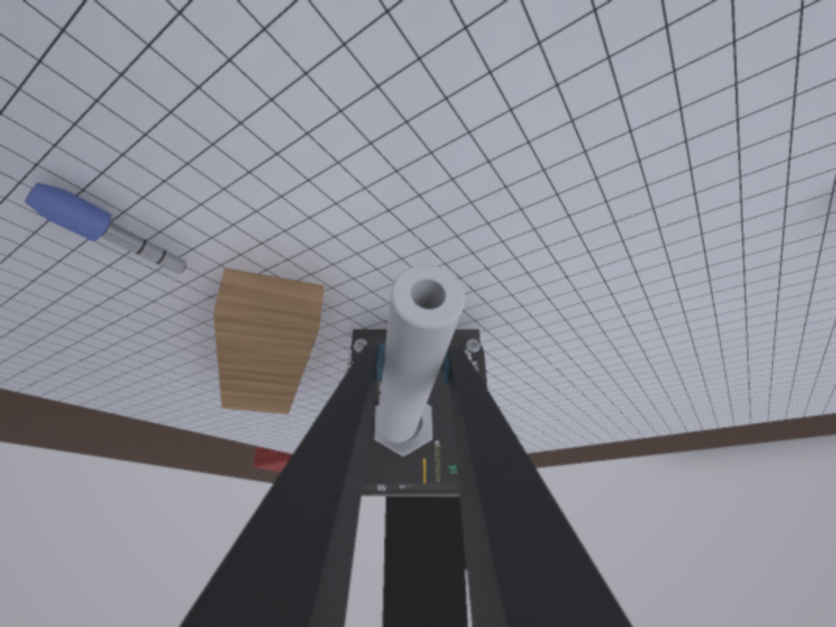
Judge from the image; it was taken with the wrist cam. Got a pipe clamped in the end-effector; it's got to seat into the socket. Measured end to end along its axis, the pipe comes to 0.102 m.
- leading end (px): (397, 423)
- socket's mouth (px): (403, 422)
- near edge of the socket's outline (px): (404, 441)
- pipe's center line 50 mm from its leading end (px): (407, 380)
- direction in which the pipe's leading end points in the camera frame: [-0.10, 0.48, 0.87]
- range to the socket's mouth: 19.8 cm
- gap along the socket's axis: 9 mm
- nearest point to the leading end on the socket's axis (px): (403, 416)
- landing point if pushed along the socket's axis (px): (398, 428)

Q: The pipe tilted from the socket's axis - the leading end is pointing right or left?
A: left

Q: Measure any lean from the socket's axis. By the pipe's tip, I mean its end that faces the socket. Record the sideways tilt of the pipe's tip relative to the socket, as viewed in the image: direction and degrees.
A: Left, 5°

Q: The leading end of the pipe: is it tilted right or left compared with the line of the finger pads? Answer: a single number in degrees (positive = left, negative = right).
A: 5

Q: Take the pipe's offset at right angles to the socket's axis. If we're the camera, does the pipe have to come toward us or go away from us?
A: away from us

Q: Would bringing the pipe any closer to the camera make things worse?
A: Yes
